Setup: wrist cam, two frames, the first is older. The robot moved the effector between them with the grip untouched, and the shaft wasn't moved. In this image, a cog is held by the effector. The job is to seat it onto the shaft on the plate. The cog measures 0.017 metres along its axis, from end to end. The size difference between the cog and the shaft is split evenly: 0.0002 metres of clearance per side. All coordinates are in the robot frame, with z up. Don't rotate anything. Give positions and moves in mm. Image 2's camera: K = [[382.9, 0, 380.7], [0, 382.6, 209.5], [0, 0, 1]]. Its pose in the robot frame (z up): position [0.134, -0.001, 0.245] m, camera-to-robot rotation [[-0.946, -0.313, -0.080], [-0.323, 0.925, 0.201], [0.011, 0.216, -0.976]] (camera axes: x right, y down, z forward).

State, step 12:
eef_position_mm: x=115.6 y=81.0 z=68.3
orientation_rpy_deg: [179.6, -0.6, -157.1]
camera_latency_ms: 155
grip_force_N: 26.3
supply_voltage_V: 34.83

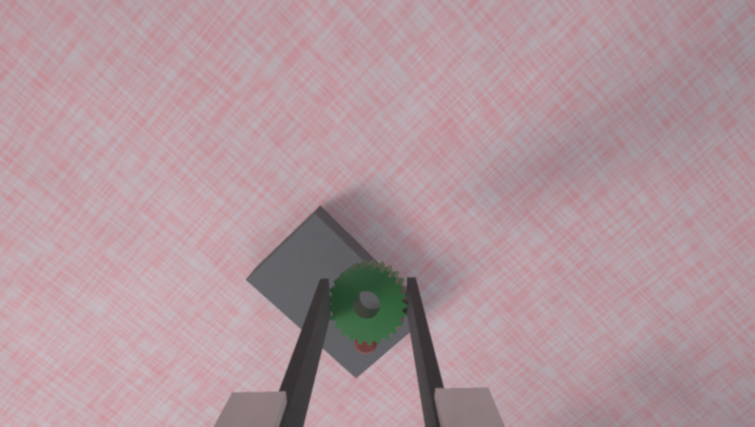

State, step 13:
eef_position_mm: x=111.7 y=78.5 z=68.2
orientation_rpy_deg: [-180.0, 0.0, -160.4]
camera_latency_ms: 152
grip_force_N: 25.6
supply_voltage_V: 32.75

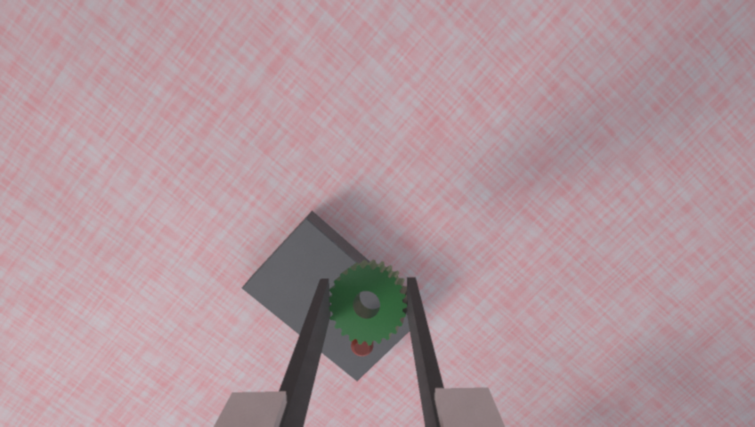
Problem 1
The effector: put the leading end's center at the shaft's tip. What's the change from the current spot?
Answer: x=-5.5 y=34.6 z=-6.7
